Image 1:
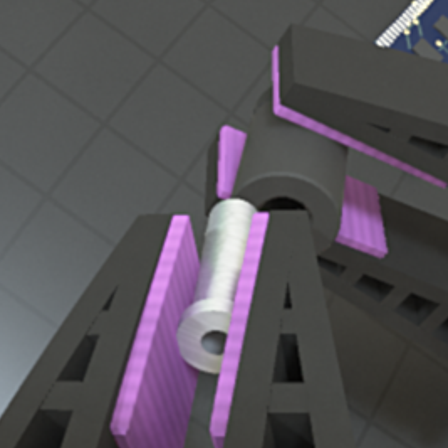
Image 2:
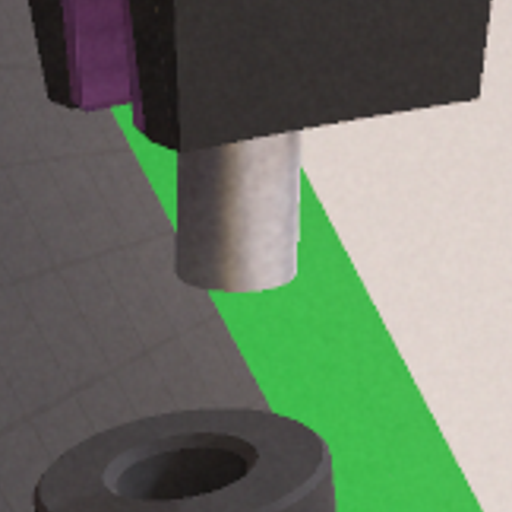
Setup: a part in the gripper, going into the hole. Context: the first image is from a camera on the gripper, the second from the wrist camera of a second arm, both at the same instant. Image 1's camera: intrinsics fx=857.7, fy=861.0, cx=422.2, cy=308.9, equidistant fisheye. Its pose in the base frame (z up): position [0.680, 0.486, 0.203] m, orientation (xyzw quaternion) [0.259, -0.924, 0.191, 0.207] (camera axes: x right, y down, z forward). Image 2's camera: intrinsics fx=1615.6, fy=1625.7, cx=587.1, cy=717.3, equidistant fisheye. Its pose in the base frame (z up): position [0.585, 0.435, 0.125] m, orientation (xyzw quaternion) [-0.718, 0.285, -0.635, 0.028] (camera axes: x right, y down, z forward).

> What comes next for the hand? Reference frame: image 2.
Swing the part's tail end 7 degrees to the left and 2 degrees away from the viewer, pivoting on its leading end. Shift the part 4 mm to the left and 7 mm toward the viewer. Then guide it straight in.
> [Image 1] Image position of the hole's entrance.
[283, 219]
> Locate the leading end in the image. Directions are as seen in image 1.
[234, 221]
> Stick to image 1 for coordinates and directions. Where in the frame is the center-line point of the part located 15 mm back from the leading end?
[224, 291]
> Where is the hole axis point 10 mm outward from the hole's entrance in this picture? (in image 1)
[275, 266]
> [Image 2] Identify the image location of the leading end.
[236, 271]
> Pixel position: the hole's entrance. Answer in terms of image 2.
[180, 465]
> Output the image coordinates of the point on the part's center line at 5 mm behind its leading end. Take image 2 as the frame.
[238, 186]
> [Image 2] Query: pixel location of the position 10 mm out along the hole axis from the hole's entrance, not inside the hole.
[156, 291]
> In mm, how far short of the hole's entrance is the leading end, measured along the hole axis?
8 mm
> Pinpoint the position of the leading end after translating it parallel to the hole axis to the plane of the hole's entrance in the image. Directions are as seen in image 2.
[251, 406]
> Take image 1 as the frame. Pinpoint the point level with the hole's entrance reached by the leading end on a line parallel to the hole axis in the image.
[243, 183]
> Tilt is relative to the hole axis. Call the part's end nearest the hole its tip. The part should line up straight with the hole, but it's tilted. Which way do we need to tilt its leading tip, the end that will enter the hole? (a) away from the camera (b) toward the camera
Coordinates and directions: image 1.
b
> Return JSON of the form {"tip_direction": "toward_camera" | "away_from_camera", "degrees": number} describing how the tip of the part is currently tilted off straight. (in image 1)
{"tip_direction": "away_from_camera", "degrees": 7}
